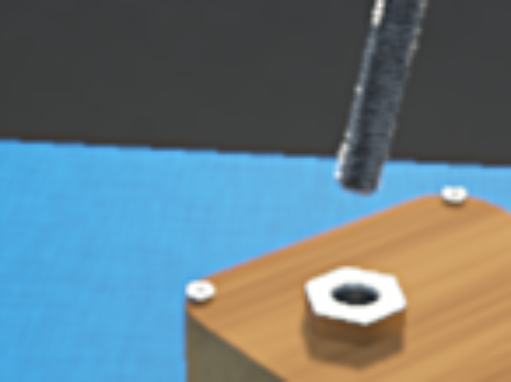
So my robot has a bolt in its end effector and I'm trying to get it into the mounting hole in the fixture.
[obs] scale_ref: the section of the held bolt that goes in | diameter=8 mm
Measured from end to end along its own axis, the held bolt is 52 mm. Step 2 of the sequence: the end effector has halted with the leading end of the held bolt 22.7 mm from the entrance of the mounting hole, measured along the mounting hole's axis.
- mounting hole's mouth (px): (355, 294)
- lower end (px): (357, 185)
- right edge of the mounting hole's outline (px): (378, 295)
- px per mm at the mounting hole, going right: 5.5
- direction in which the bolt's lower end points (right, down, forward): [-0.20, 0.85, 0.49]
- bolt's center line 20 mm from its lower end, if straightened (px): (362, 80)
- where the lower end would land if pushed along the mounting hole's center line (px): (351, 296)

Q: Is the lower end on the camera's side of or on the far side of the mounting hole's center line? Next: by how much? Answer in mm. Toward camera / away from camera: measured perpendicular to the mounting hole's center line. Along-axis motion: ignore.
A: 0.7 mm to the camera's side

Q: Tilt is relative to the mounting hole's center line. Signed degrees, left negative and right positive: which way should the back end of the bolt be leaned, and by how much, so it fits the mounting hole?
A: -9°

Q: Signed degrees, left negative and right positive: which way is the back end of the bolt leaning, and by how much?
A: +9°
